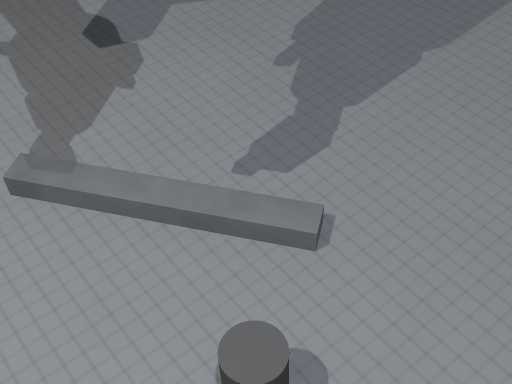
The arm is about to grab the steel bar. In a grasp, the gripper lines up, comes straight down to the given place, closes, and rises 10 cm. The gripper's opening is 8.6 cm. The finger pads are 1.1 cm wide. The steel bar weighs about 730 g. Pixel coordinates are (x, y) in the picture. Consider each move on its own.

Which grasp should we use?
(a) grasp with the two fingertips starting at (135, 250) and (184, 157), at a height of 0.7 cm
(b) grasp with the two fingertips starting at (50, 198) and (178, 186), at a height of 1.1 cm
(a)

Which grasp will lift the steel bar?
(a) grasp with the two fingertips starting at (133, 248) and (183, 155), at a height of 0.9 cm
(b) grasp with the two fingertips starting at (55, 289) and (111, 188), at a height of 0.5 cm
(a)

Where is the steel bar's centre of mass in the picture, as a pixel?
(160, 199)

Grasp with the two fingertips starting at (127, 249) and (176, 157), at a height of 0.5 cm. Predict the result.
It's held firmly, and lifts cleanly.
